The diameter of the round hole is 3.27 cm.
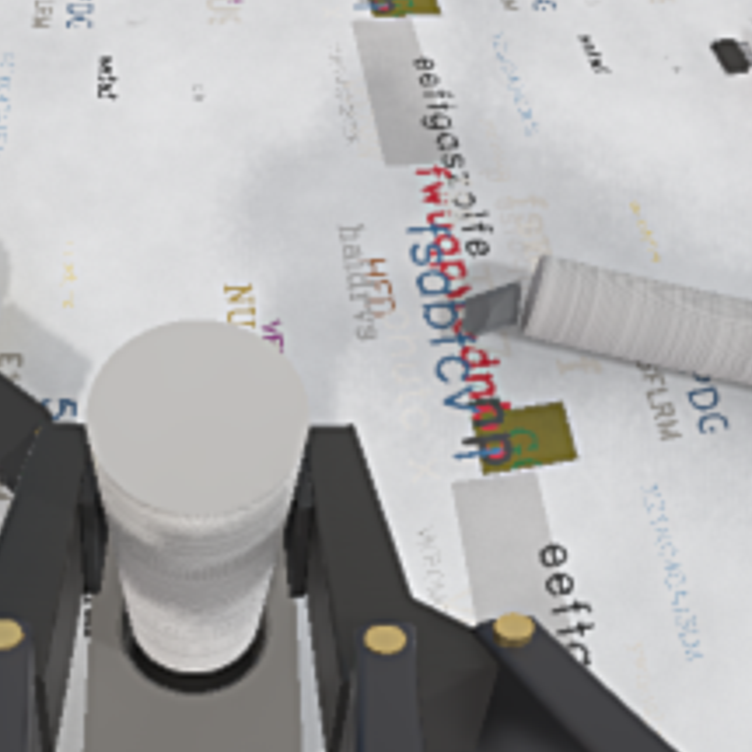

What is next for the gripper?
It's lined up and straight, so push it straight in.
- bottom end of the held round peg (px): (194, 614)
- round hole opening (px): (194, 625)
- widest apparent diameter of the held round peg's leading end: 127 px
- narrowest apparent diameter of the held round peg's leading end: 114 px
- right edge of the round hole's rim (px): (266, 623)
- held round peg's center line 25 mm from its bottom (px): (195, 586)
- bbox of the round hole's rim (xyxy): [121, 562, 266, 691]
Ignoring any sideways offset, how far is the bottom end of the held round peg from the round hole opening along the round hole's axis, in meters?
Hard to tell from nearly end-on: about 0.004 to 0.029 m. A look from the side would settle it.
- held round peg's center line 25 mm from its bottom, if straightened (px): (195, 586)
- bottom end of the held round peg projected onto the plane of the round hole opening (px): (194, 622)
